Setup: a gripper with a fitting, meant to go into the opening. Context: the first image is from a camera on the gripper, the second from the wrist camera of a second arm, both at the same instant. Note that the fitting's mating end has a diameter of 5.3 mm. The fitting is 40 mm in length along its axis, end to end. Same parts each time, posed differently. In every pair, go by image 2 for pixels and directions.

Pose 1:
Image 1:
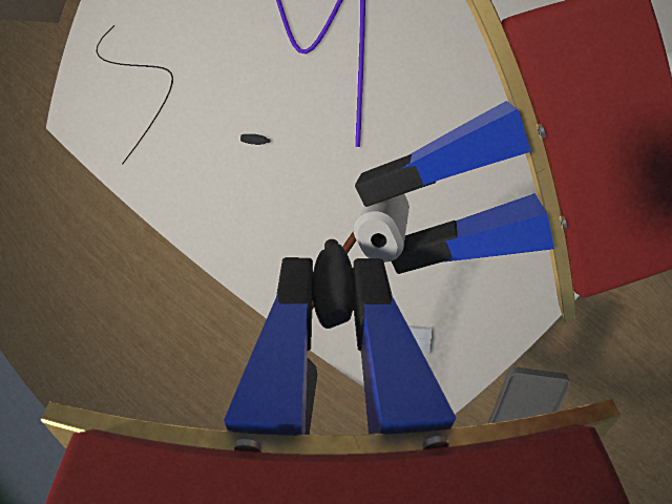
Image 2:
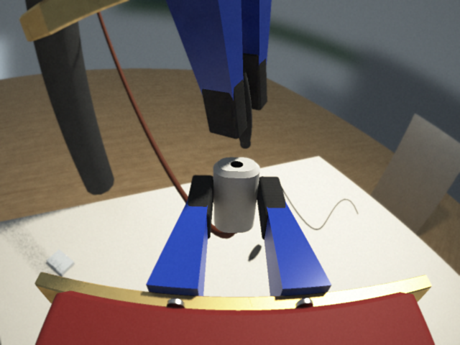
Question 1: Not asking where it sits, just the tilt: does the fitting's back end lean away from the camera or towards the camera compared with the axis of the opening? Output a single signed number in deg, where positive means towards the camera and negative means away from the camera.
+14
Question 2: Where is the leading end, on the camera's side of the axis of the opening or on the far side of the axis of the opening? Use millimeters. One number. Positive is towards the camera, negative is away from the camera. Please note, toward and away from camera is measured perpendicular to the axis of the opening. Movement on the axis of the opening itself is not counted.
-17.0
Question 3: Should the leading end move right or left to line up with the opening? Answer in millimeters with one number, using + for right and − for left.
-3.6
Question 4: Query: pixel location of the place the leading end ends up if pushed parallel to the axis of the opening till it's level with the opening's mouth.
(245, 147)
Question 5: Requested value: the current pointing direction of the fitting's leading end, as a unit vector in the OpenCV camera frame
[0.11, 0.68, 0.72]

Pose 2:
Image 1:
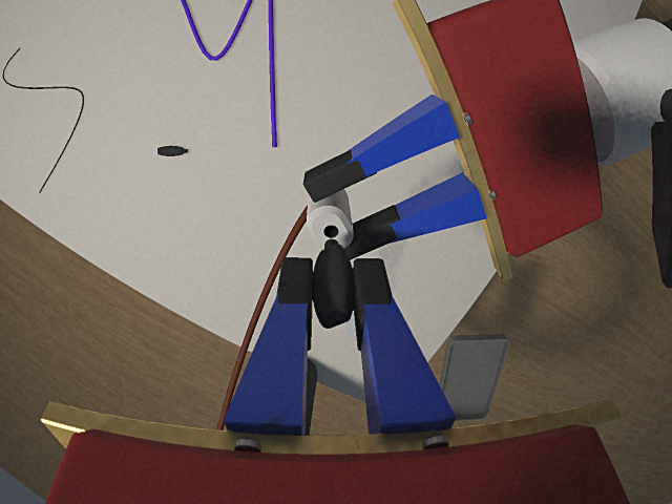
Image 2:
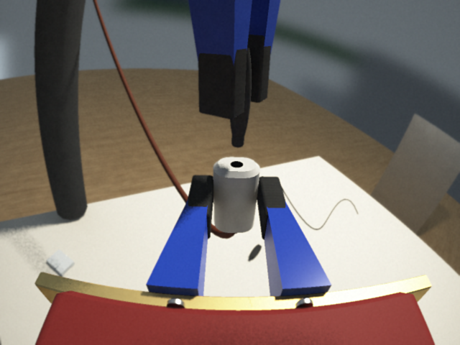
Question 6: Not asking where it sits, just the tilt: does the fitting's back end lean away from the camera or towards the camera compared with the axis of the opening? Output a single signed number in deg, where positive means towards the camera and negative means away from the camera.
0
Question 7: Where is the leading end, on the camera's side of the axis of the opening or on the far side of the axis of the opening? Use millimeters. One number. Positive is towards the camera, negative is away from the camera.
0.0
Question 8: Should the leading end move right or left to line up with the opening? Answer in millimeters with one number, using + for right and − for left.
0.0
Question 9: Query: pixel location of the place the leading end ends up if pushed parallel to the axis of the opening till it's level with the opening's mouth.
(236, 164)
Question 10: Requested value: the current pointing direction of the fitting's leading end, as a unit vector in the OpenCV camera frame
[-0.02, 0.84, 0.55]

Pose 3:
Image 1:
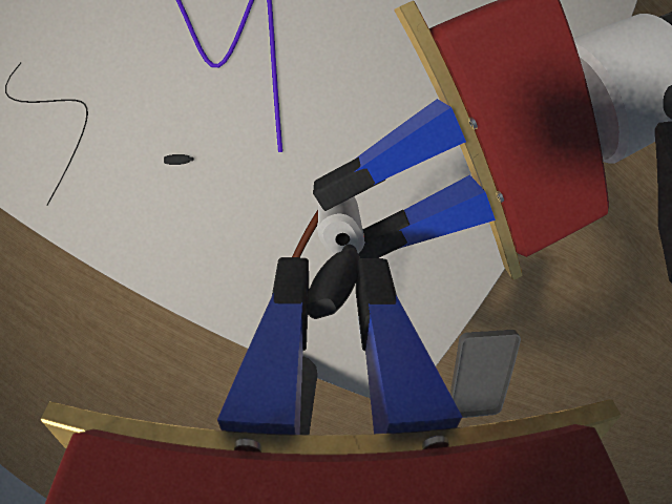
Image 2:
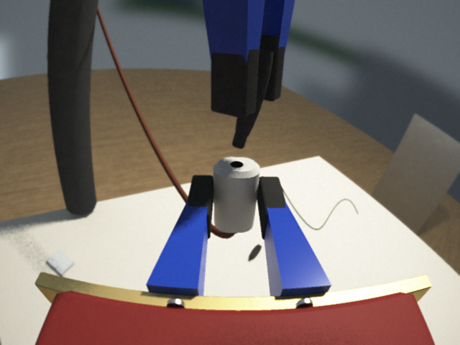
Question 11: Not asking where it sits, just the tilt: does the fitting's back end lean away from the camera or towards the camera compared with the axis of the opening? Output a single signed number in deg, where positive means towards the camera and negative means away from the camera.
-11
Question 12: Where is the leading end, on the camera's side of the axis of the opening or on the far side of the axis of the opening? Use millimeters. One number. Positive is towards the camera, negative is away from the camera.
+2.6
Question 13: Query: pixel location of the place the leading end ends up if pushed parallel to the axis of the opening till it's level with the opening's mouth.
(236, 167)
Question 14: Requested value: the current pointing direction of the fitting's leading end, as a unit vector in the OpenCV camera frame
[-0.26, 0.89, 0.38]
